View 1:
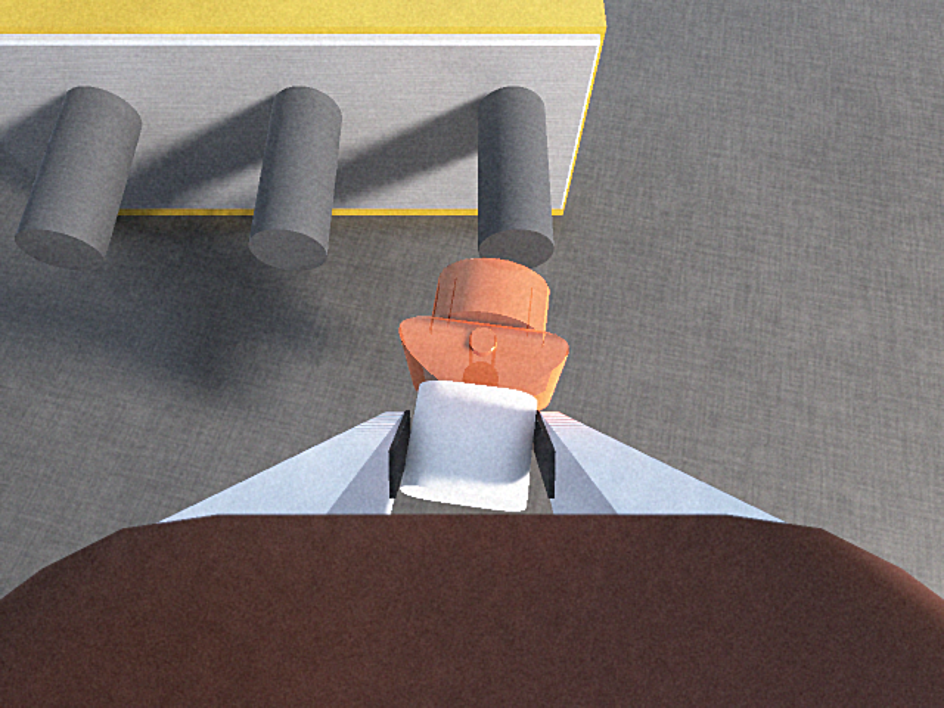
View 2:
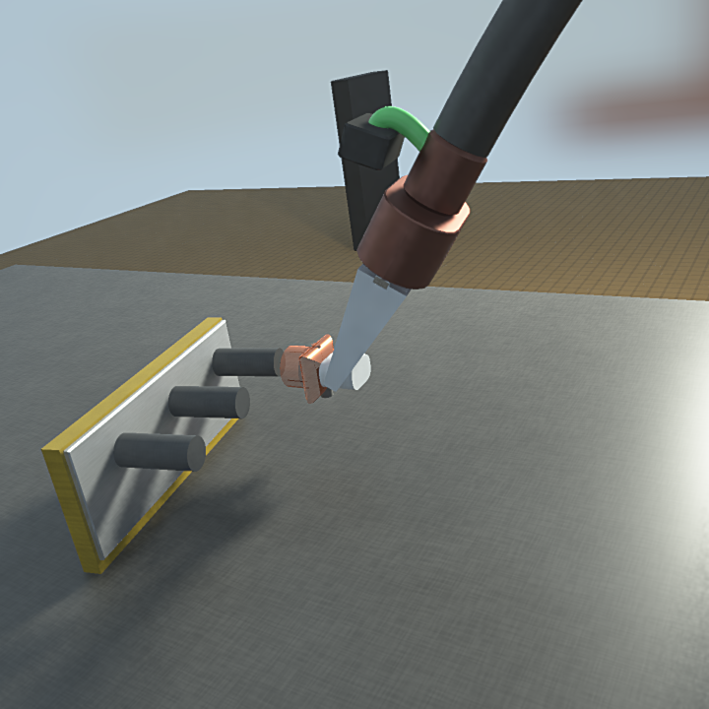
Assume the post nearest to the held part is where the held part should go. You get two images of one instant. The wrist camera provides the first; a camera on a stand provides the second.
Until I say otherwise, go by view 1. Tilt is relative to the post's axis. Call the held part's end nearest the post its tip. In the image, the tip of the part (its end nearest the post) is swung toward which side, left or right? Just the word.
right
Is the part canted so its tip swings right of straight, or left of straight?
Right
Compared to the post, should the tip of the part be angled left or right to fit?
Left.
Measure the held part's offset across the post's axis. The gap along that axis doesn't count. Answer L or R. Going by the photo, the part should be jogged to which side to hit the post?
R
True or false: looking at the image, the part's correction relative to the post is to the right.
True
